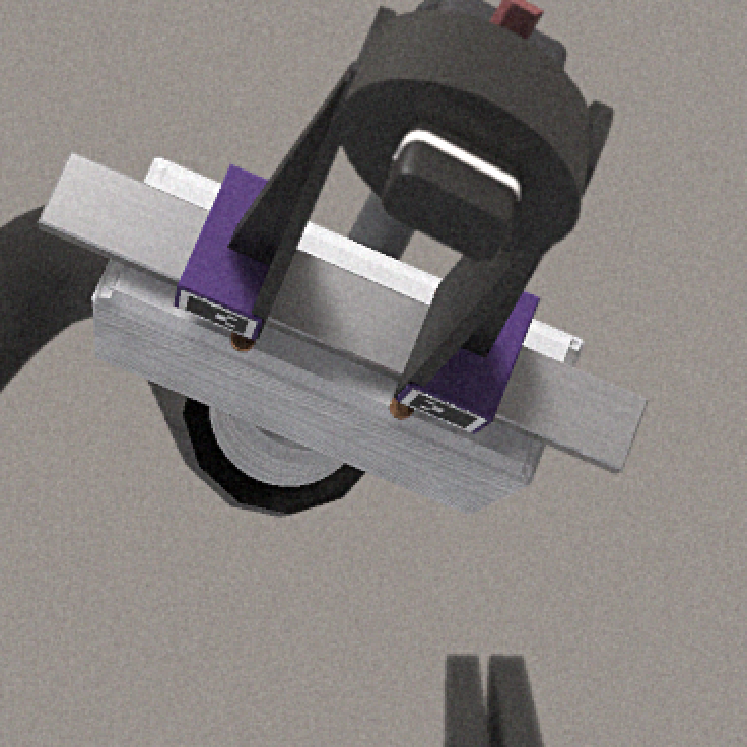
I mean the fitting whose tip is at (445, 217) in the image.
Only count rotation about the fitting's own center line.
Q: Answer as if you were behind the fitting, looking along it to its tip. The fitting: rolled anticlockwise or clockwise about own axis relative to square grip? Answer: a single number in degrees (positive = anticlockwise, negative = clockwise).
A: 5
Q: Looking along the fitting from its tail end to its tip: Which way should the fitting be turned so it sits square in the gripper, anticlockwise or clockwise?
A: clockwise
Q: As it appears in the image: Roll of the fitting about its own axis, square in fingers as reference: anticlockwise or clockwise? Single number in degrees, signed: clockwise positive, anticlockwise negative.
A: 5
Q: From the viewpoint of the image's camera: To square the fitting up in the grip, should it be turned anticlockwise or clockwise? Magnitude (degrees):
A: anticlockwise, 5 degrees
